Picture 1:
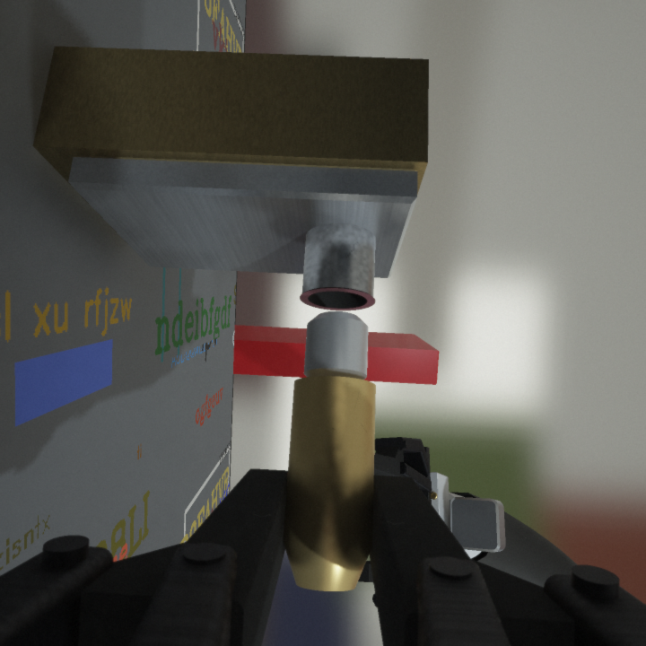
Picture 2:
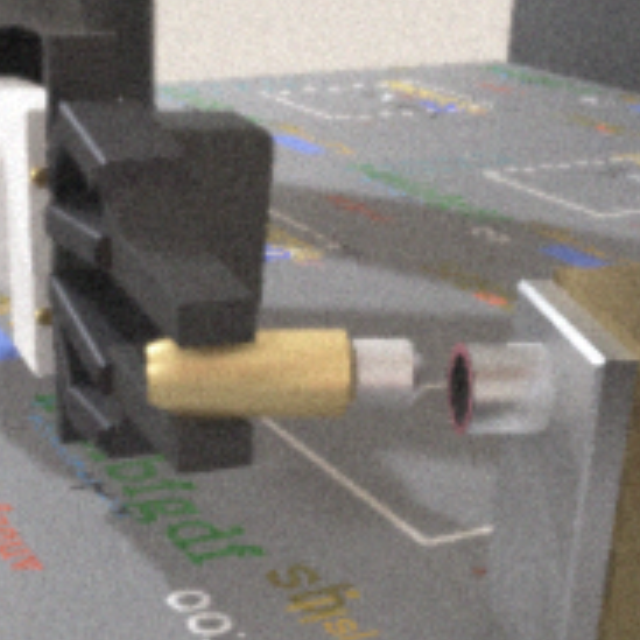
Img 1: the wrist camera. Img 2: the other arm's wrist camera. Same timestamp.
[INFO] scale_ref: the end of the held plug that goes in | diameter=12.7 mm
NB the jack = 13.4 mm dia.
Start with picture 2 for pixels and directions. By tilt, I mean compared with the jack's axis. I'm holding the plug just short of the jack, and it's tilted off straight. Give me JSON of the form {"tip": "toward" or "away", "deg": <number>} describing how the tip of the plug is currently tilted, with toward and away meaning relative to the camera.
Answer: {"tip": "toward", "deg": 3}

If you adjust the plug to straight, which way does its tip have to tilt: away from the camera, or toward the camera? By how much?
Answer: Away from the camera, 3 degrees

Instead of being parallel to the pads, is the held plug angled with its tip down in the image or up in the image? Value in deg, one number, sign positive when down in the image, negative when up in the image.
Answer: 0

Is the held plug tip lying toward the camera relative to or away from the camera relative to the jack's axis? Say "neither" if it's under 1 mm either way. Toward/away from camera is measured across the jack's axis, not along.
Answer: Away

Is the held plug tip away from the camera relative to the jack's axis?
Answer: Yes

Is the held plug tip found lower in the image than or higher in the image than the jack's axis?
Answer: Higher

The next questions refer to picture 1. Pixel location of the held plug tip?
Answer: [337, 318]

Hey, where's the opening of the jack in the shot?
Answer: [337, 300]

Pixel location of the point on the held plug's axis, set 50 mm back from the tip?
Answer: [325, 582]

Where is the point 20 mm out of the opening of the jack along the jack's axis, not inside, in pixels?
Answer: [332, 388]

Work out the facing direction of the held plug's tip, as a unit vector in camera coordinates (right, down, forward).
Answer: [0.05, -0.95, 0.29]

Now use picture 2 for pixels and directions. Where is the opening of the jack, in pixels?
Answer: [459, 389]

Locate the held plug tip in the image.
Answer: [416, 373]

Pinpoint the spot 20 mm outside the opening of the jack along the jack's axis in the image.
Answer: [352, 392]

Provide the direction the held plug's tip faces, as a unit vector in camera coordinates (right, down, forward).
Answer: [1.00, -0.01, 0.04]

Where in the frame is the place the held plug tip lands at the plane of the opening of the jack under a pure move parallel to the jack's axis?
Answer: [449, 372]

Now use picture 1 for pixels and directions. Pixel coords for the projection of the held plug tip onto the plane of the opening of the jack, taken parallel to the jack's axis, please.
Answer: [339, 289]

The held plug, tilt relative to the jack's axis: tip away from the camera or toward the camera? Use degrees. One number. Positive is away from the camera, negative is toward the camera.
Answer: 3

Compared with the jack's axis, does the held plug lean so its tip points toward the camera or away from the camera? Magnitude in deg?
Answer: Away, 3 degrees
